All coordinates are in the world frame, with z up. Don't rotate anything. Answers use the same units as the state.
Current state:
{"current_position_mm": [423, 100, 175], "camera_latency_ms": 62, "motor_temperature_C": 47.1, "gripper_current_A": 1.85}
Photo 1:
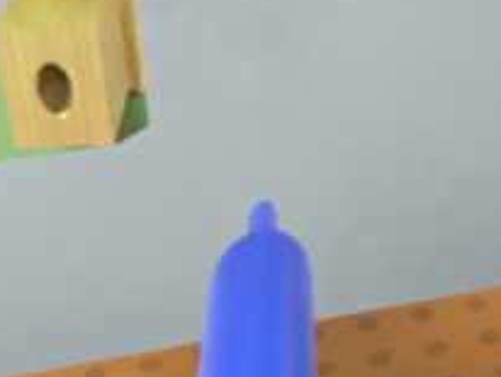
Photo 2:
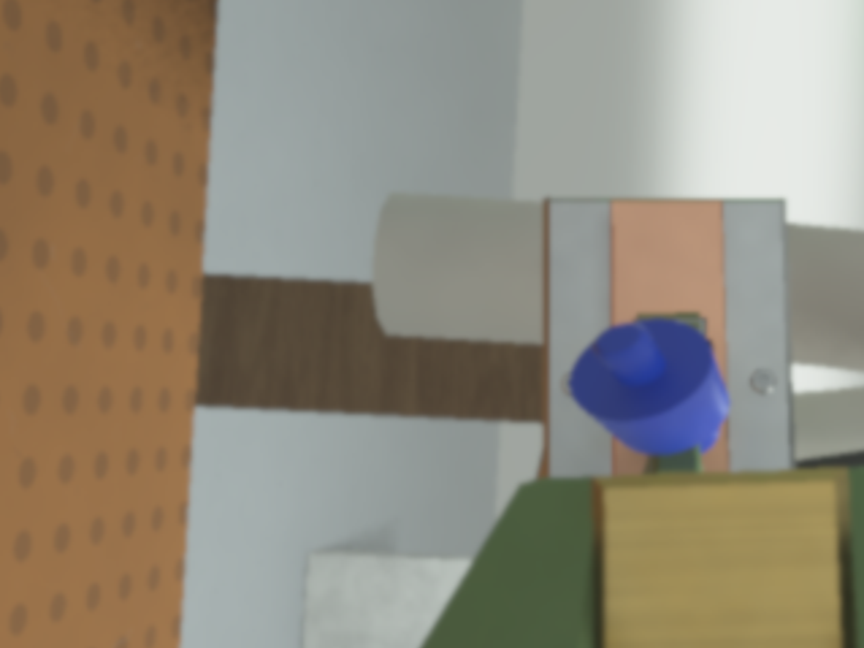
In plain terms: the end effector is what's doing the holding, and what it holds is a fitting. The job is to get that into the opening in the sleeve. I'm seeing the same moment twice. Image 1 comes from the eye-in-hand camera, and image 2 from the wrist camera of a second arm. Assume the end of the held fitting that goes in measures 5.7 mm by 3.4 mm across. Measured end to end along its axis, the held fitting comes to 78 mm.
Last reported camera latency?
62 ms
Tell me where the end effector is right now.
[423, 100, 175]
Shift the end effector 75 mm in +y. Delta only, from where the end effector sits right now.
[0, 75, 0]
